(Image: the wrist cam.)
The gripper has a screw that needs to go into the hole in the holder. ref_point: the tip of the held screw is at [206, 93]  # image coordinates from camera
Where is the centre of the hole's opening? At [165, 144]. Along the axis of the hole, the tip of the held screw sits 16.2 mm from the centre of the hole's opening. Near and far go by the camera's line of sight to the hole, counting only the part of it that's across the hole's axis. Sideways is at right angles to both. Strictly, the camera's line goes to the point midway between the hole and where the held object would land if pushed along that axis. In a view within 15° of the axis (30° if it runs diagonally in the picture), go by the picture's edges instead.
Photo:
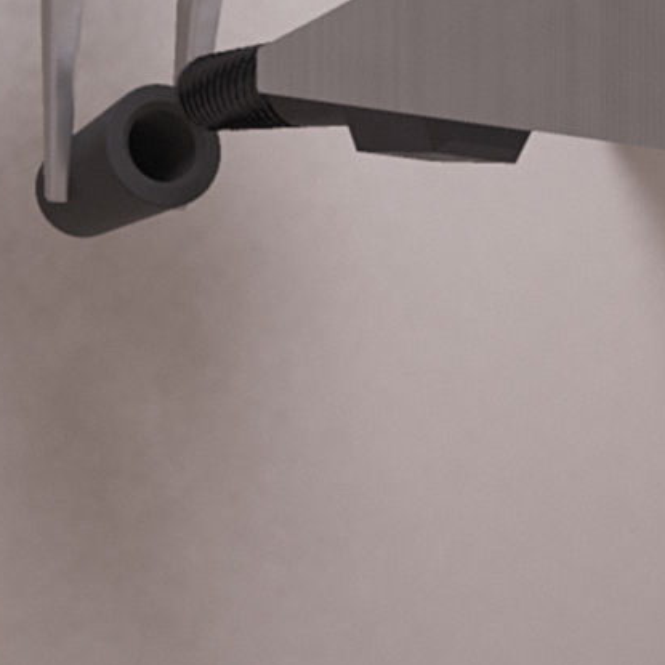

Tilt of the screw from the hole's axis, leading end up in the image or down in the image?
Up
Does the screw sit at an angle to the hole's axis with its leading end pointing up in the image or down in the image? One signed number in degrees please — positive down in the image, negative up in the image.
-12
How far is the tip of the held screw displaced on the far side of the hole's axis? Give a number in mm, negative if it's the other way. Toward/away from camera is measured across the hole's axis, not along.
5.9
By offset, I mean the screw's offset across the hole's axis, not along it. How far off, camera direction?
5.9 mm too far from the camera.
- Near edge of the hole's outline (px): [136, 161]
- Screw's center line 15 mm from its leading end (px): [246, 88]
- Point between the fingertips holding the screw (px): [357, 75]
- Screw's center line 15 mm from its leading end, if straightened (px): [242, 71]
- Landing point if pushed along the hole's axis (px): [174, 113]
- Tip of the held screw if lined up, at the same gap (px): [197, 126]
